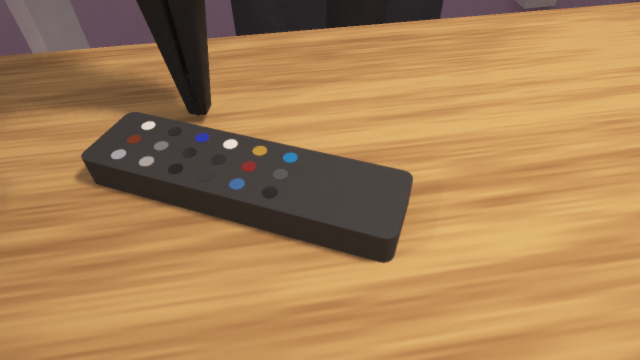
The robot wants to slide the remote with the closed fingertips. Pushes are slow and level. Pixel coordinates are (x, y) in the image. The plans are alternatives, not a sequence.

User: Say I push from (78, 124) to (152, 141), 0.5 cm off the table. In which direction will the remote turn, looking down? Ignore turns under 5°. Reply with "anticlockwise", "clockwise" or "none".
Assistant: none

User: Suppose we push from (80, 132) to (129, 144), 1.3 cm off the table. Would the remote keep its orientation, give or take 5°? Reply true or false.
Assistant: true

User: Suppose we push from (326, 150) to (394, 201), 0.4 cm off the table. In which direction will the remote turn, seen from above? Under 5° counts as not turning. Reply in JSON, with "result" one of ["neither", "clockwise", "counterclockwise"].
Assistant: {"result": "clockwise"}

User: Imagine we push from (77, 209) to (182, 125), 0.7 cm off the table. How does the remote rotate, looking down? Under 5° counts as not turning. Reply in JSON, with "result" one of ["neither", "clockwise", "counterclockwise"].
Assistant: {"result": "clockwise"}

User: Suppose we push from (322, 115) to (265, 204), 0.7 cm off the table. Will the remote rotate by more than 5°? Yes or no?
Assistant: Yes

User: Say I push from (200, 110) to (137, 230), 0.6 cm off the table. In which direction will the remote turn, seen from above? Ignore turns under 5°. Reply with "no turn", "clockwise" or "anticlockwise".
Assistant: anticlockwise

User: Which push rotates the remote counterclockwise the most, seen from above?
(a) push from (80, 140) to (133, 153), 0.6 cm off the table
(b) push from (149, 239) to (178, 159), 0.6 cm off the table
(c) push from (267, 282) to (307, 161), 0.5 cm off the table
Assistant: (c)
